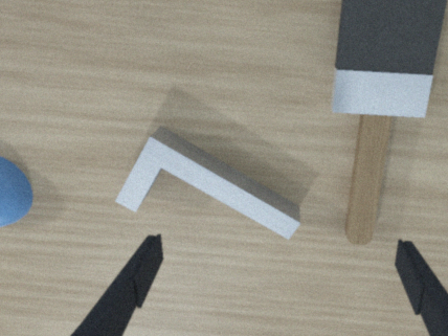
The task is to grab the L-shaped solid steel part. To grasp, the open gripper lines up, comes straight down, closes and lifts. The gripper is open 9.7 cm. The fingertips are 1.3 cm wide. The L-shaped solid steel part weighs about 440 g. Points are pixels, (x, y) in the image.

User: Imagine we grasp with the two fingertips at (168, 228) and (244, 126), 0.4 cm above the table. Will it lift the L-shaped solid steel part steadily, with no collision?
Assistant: Yes.
